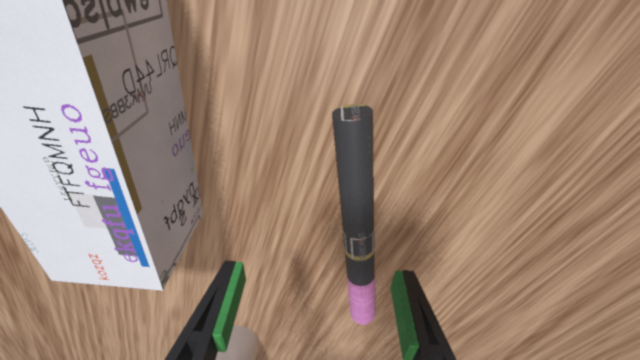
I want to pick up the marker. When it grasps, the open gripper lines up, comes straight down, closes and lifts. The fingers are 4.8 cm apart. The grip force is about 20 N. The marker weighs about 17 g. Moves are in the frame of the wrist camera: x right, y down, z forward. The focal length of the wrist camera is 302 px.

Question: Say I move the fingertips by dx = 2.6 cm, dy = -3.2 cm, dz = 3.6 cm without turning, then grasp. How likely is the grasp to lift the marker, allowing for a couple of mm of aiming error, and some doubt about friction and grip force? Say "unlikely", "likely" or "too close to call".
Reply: likely

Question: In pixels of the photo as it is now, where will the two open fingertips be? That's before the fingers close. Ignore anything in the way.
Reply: (323, 173) and (431, 179)
